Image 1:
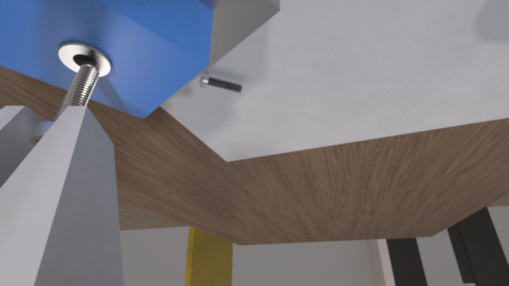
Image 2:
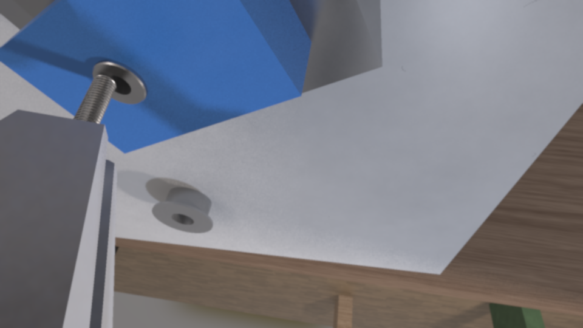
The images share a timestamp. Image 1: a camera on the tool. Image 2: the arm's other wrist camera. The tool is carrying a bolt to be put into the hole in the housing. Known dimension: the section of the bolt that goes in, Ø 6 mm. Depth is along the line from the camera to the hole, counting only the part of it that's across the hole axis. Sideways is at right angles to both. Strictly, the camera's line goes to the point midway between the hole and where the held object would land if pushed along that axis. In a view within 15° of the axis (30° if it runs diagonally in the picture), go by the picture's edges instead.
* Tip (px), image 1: [90, 70]
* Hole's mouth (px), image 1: [85, 61]
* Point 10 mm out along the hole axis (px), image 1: [76, 87]
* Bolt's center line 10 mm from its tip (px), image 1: [79, 92]
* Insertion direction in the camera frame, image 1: [-0.01, -0.90, 0.45]
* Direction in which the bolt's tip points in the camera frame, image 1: [0.00, -0.82, 0.57]
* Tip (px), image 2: [105, 82]
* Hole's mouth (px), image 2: [118, 85]
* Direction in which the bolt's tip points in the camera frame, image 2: [0.00, -0.82, 0.57]
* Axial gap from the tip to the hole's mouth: 0.6 mm
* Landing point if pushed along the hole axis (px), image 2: [106, 81]
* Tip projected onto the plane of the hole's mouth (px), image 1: [90, 69]

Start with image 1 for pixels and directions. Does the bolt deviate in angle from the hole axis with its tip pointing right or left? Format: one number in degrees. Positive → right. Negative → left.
5

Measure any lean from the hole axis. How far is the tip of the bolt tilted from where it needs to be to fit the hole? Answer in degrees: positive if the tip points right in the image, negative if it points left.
+5°

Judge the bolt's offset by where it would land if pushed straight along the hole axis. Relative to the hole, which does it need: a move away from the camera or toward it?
toward

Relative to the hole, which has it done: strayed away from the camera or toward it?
away

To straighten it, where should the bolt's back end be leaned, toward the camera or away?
It should be leaned away from the camera.

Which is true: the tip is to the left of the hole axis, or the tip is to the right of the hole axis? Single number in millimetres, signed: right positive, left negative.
2.1
